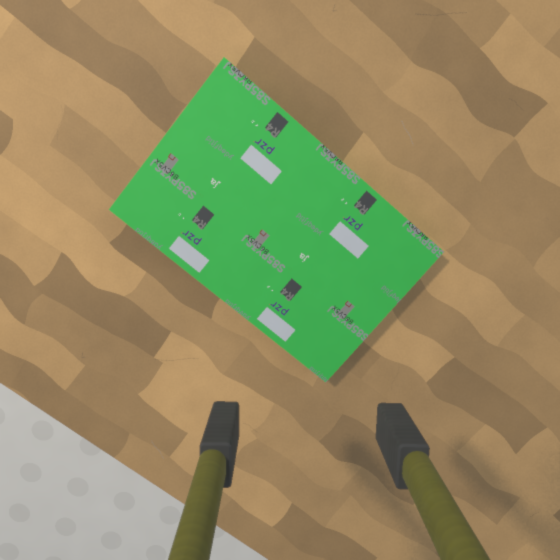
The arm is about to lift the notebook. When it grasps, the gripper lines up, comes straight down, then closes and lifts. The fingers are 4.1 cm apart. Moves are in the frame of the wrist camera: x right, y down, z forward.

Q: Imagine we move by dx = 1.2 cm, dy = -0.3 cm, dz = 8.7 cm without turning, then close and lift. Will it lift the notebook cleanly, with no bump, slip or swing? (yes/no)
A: no
